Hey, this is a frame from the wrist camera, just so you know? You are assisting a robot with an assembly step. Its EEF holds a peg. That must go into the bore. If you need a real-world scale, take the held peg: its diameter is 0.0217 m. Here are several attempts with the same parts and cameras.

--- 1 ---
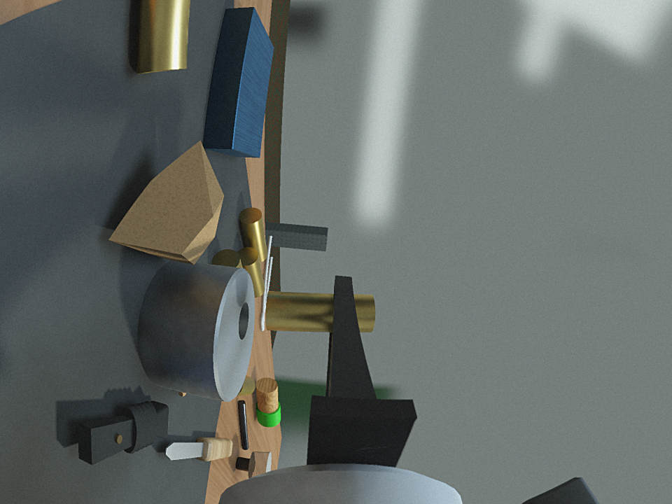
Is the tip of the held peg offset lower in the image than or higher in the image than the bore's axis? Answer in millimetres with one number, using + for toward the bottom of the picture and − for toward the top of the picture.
-7.5

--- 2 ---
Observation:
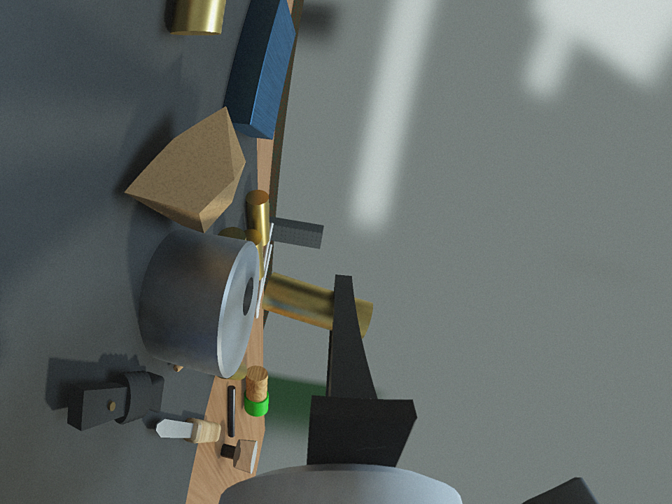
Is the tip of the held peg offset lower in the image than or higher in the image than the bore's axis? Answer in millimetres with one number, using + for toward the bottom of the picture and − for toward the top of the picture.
-5.5

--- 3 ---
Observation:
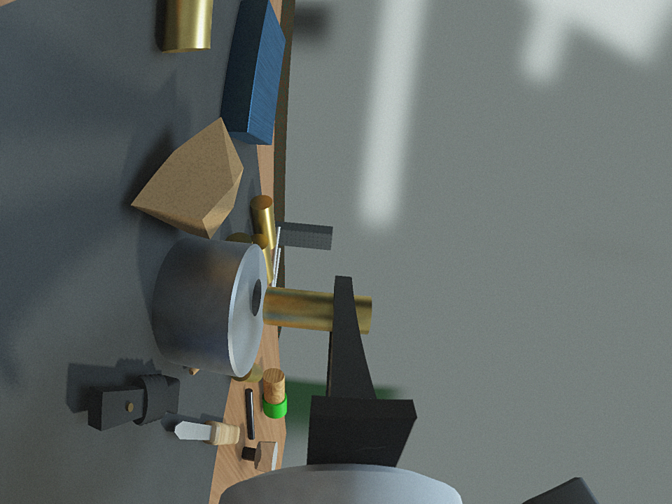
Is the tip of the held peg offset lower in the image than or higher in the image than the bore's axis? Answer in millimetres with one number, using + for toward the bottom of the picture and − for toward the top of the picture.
3.7

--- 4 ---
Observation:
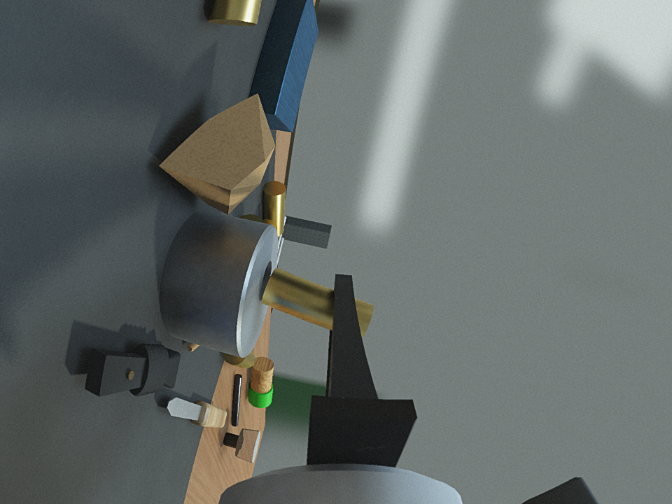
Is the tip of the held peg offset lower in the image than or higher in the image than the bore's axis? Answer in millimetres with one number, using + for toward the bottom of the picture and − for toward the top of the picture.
3.1

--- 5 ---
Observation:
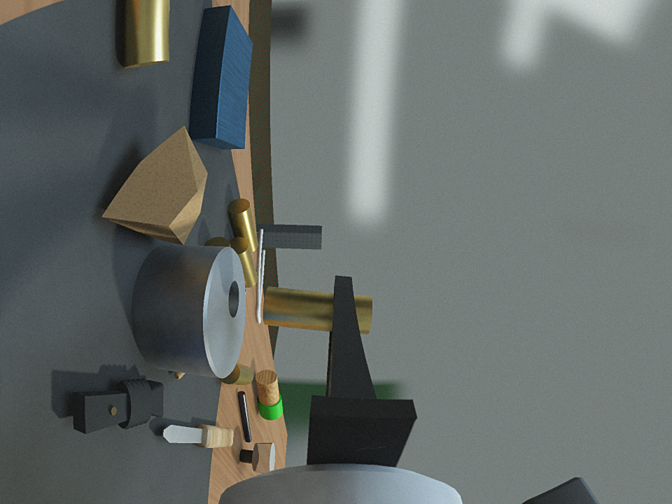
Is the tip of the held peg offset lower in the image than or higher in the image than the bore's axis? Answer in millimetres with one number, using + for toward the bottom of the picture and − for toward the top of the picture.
2.5

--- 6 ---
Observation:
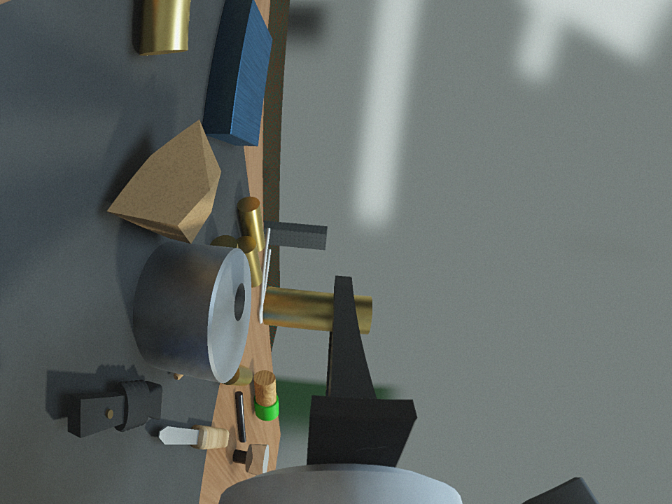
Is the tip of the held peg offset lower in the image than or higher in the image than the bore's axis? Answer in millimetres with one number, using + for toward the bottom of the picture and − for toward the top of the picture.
0.0

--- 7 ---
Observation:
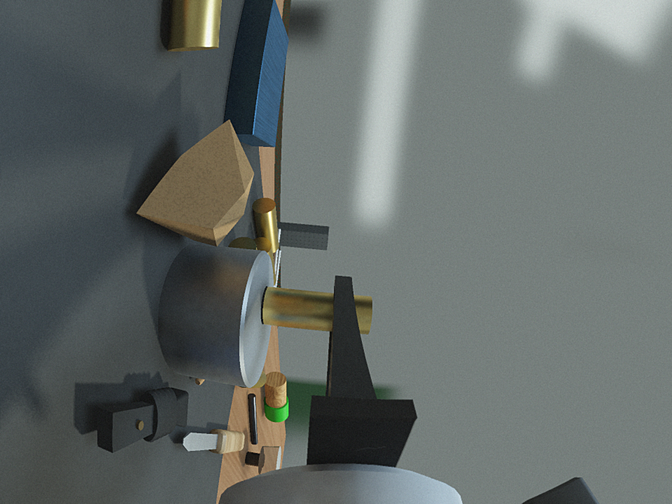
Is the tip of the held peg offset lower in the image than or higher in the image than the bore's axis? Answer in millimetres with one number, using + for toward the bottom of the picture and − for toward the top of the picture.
0.0
